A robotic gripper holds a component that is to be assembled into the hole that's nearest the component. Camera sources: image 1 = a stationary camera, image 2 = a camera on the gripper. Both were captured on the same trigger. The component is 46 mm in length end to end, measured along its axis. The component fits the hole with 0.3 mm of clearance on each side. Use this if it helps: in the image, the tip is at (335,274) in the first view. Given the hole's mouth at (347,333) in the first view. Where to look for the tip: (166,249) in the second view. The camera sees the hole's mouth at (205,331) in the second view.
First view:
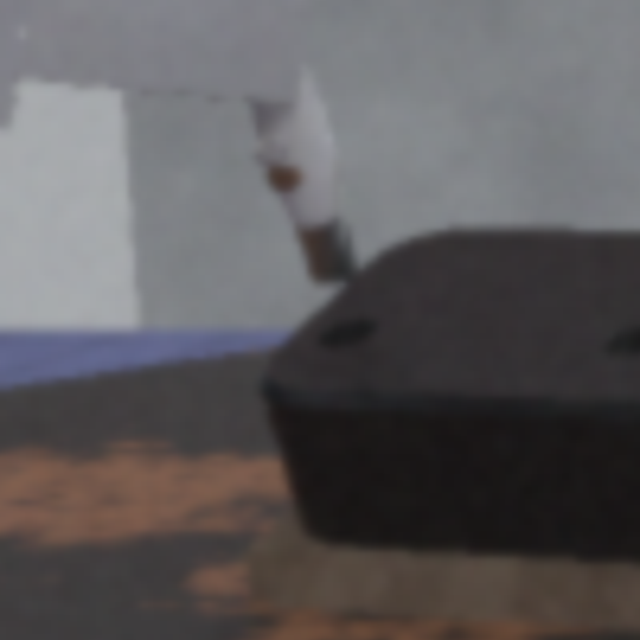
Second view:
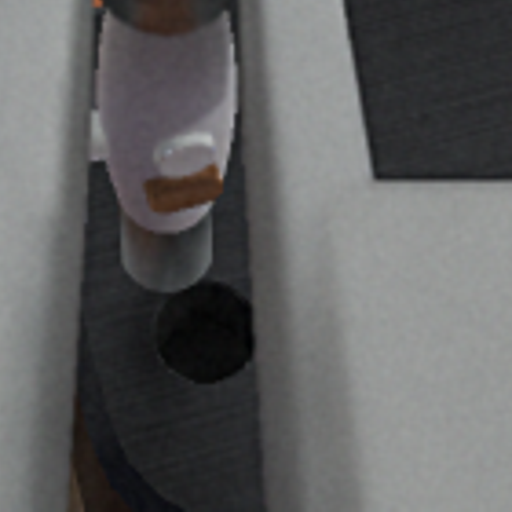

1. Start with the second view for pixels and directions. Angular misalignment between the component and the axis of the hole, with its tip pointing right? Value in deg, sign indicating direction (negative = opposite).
0

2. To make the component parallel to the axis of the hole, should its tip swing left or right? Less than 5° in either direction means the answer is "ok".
ok
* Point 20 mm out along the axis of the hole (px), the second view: (209,173)

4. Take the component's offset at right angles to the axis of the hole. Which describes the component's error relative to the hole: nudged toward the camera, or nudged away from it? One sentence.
It's nudged away from the camera.

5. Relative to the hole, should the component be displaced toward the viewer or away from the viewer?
Toward the viewer
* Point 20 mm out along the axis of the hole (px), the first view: (302,180)
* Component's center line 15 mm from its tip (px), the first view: (301,159)
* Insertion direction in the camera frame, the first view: [0.32, 0.84, 0.44]
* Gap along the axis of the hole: 6.0 mm

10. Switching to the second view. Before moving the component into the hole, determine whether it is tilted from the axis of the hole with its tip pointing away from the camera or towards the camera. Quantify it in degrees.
0°
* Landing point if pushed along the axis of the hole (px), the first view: (348,319)
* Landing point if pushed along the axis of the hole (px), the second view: (166,294)
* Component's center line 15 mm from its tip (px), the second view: (166,126)

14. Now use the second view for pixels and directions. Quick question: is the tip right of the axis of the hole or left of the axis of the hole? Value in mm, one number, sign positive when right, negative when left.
-2.5

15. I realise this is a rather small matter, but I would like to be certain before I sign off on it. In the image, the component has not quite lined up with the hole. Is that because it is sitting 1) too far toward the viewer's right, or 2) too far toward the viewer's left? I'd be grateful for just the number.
2
